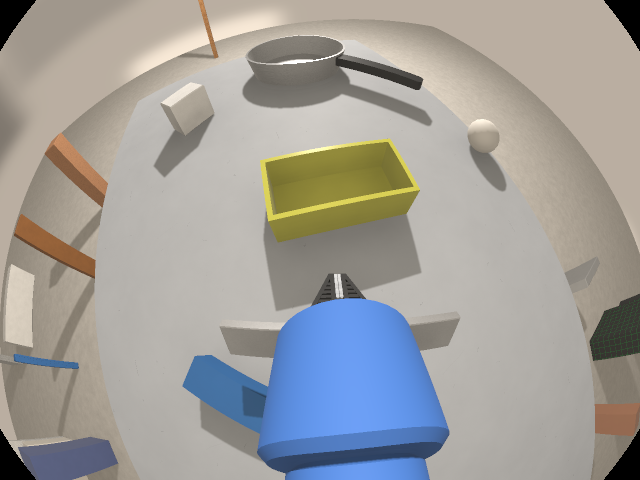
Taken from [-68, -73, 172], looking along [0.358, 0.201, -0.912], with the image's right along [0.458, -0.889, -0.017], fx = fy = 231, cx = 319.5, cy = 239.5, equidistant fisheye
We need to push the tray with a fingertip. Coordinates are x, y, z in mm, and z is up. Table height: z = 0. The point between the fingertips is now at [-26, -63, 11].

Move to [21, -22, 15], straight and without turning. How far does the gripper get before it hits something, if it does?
About 40 mm

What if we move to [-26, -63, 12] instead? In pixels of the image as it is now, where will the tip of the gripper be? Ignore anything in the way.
[337, 277]

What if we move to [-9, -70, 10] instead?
[356, 262]

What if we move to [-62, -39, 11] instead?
[283, 307]
